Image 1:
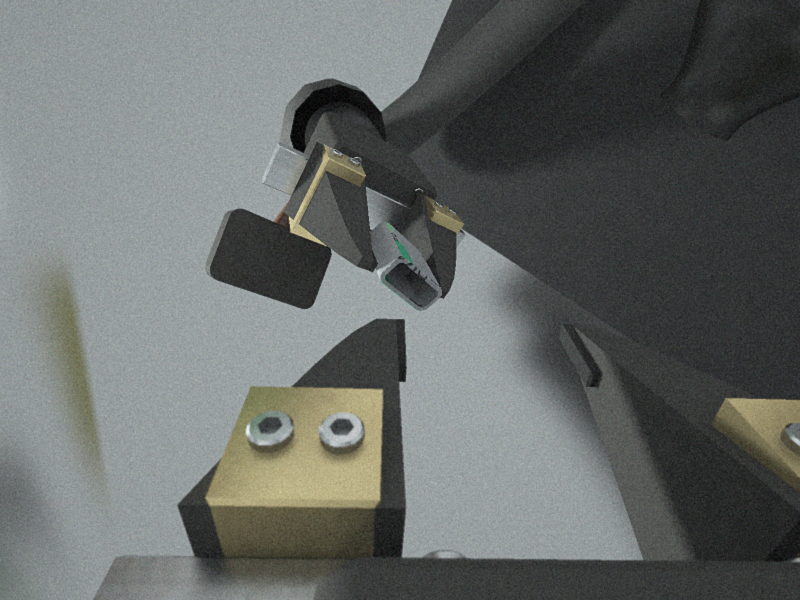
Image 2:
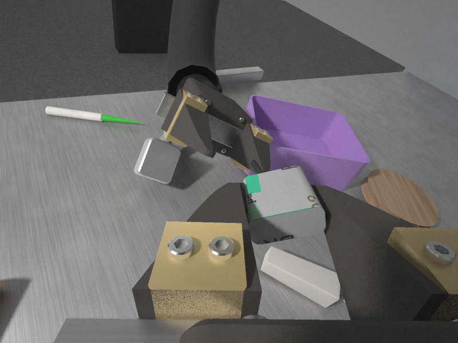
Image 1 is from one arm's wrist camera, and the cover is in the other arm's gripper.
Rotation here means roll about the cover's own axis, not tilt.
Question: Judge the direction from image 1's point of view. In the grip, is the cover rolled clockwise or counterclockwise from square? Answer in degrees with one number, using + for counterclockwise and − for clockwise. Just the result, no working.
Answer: -17
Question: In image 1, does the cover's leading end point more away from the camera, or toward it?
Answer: toward
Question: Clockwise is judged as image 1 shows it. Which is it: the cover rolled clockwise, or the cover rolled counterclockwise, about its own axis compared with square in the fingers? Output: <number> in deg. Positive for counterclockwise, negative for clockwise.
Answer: -17
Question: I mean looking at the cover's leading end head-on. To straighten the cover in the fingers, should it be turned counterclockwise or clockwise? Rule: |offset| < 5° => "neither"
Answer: counterclockwise
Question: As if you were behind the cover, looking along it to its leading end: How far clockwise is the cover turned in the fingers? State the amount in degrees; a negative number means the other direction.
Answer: -17
